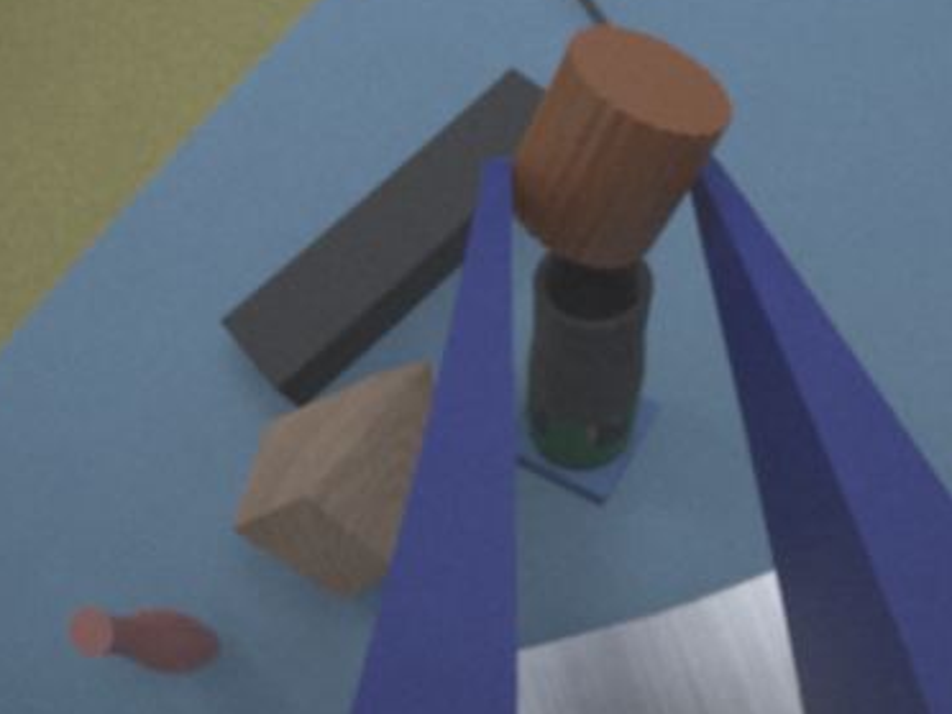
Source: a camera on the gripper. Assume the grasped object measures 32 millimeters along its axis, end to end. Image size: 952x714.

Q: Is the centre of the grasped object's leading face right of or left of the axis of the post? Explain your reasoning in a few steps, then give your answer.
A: Leading end at (581, 207), post at (593, 280)
Gap along the axis ≈ 23.4 mm
Pushed straight on, it lands at (577, 279)
Its miss has a component of 15.8 px left
Scale that way ≈ 4.8 px/mm
Offset = 15.8 / 4.8 = 3.3 mm
Answer: Left
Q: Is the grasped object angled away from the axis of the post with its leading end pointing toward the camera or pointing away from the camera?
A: Toward
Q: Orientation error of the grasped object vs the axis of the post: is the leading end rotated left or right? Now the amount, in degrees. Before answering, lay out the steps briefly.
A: Leading end at (581, 207)
30 mm back along its center line: (649, 83)
If it were straight, that would be at (586, 87)
The difference has a component of 63.0 px right
At about 5.98 px/mm, that's 63.0 / 5.98 = 10.5 mm
Its tail end leans asin(10.5 / 30) = 20° that way, so its leading end points left
Answer: Left, 20 degrees
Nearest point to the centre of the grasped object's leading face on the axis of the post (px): (598, 208)
